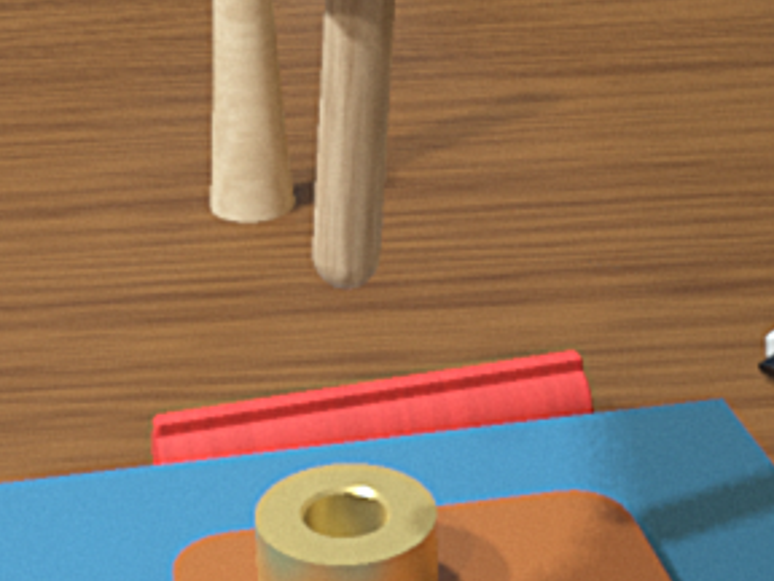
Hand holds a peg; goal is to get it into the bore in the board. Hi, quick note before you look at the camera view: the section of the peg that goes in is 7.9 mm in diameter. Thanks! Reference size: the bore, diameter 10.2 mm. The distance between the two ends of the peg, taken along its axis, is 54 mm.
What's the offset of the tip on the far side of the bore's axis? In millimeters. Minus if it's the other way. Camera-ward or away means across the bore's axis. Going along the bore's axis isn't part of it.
0

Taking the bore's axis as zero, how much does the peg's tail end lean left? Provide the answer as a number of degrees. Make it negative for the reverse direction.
-4.6

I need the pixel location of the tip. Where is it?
(345, 284)

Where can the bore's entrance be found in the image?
(345, 511)

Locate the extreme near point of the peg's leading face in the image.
(345, 291)

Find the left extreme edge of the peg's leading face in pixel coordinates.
(329, 284)

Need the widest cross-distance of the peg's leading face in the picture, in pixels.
31 px

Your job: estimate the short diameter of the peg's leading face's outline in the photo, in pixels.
13 px

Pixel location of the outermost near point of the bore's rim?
(346, 535)

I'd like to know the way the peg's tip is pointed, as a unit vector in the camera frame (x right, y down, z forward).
[-0.05, 0.97, 0.24]

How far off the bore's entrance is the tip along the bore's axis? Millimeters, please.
30 mm

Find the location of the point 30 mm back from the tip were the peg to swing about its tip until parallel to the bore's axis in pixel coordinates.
(336, 39)
